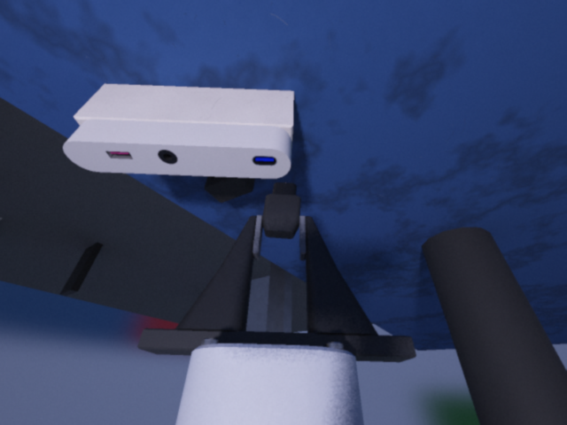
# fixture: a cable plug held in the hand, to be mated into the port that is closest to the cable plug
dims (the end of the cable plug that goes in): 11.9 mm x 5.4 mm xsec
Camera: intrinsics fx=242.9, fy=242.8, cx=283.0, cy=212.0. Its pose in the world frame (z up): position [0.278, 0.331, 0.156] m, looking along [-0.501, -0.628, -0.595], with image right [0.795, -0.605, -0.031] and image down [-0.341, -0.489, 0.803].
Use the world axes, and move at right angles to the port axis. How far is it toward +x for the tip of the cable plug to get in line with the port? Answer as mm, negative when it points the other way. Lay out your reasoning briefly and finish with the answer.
Move to the right ≈ -11.8 mm, along [0.74, -0.67, 0.00]
Move further from the camera ≈ -4.5 mm, along [-0.67, -0.74, 0.00]
x: -11.8 × 0.74 + -4.5 × -0.67 = -5.7 mm
Final answer: -5.7
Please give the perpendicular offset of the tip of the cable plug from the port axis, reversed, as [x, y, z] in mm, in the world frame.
[-5.7, 11.2, 0.0]
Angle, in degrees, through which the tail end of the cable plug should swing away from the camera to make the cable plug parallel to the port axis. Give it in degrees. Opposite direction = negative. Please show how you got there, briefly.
If it were straight, the cable plug would be seen about 47° from end-on
It's seen about 47° from end-on
Its tail end leans 47 - 47 = 0°
Final answer: 0
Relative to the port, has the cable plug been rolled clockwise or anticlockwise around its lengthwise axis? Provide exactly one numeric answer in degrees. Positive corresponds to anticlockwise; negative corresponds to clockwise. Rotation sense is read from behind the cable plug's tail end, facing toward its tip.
3
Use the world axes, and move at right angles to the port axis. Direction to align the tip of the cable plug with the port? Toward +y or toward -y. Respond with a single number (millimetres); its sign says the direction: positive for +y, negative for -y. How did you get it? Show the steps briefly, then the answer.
Move to the right ≈ -11.8 mm, along [0.74, -0.67, 0.00]
Move further from the camera ≈ -4.5 mm, along [-0.67, -0.74, 0.00]
y: -11.8 × -0.67 + -4.5 × -0.74 = 11.2 mm
Final answer: 11.2
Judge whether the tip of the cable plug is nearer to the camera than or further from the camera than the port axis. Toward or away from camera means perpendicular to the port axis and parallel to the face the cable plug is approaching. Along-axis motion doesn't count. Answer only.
further
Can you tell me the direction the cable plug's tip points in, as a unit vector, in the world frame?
[0.05, -0.04, -1.00]
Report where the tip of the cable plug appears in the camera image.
[285, 185]
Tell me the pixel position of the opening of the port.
[264, 160]
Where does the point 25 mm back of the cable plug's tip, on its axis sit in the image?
[280, 226]
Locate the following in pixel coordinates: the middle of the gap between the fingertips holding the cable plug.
[281, 219]
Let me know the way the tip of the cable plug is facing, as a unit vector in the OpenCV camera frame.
[0.10, -0.80, 0.59]
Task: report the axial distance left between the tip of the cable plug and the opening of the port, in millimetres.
12.6 mm
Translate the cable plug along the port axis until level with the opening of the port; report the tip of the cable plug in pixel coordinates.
[285, 168]
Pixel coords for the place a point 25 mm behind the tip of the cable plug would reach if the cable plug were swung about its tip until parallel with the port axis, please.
[283, 226]
